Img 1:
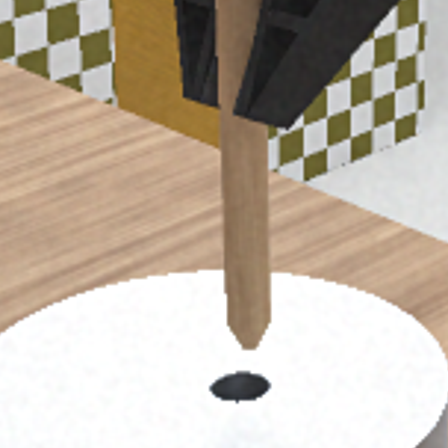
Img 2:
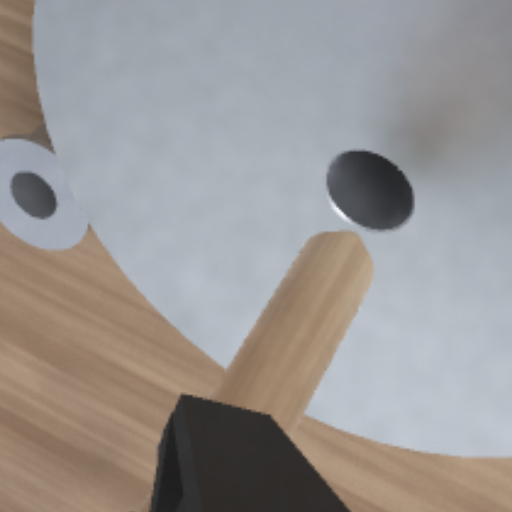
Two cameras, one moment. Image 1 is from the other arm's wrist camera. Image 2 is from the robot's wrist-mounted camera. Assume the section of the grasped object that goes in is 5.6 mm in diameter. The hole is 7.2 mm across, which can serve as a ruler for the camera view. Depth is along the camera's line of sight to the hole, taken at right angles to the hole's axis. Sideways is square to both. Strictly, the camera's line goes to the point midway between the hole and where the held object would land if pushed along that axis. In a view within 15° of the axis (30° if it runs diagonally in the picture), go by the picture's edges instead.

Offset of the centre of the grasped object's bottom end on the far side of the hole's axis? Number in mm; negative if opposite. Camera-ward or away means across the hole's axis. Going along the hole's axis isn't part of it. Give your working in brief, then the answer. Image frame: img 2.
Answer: Img 2: tip at (350, 242), hole at (368, 191)
Img 1: tip at (249, 347), hole at (240, 386)
Let g be the gap along the axis, d the offset away from img 2's camera, and s the offset to the right in img 2
s ≈ 1.0 mm
In img 2 it looks 3.8 mm out along the axis: 0.65 g + 0.76 d - 0.01 s = 3.8
In img 1 it looks 4.6 mm out along the axis: 0.87 g - 0.45 d + 0.23 s = 4.6
Solving: g = 5.3 mm, d = 0.5 mm
Answer: 0.5
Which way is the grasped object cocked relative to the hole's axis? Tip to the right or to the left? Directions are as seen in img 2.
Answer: Left
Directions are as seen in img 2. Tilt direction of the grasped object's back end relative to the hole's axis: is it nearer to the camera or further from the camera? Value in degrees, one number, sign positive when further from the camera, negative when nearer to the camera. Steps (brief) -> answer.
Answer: If it were straight, the grasped object would be seen about 42° from end-on
It's seen about 35° from end-on
Its back end leans 42 - 35 = 7° nearer to the camera, so its tip points further from the camera
Answer: -7
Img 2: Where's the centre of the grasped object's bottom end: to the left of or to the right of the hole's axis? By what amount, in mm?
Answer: 1.0 mm right
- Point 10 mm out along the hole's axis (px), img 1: (239, 313)
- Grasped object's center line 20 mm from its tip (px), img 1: (245, 189)
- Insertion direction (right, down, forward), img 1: [-0.06, 0.94, 0.33]
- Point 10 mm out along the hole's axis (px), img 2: (316, 264)
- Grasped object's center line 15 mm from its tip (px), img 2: (285, 355)
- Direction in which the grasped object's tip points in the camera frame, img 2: [0.40, -0.36, 0.84]
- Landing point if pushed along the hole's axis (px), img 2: (376, 204)
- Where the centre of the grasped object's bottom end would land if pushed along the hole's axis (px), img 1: (250, 386)
